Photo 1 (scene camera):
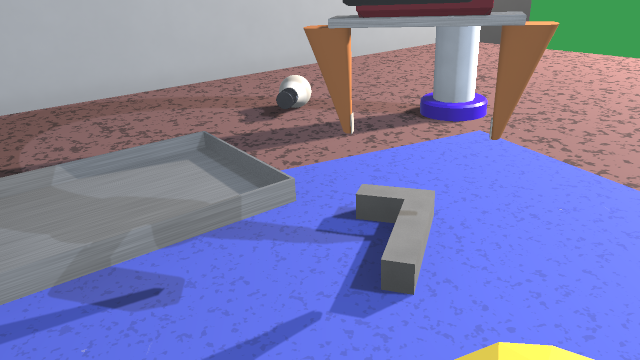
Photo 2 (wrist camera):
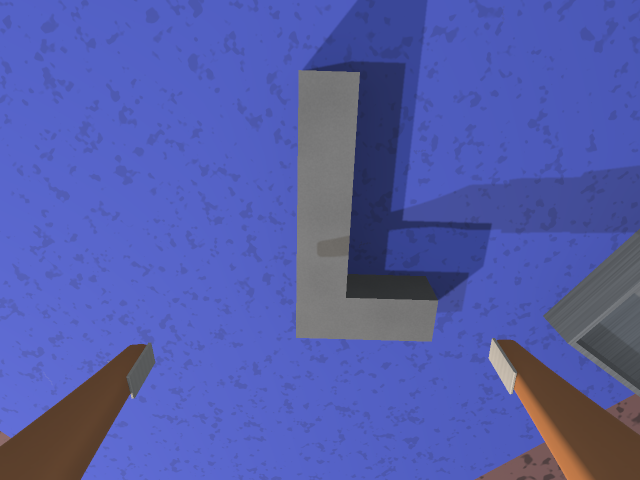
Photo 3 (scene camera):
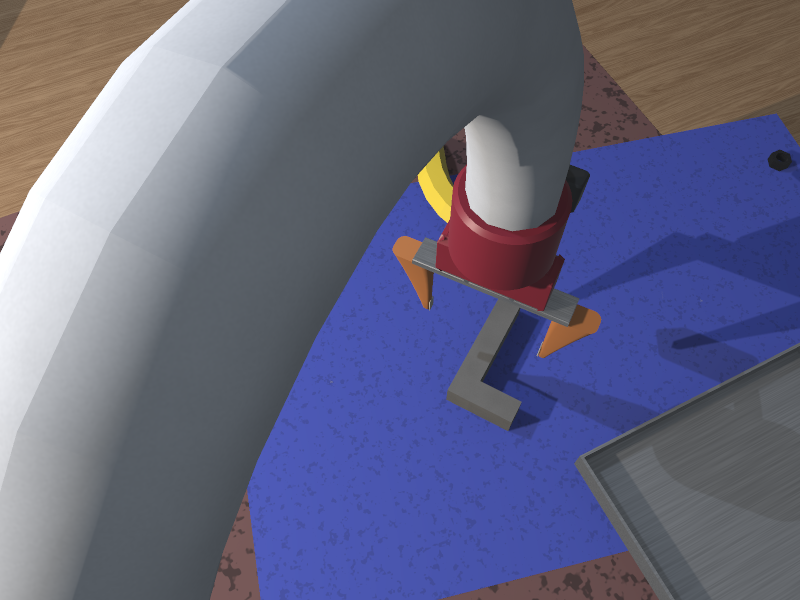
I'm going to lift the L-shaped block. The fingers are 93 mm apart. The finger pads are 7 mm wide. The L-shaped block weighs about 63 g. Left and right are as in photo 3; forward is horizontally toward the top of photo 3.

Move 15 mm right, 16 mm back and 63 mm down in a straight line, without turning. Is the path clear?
Yes
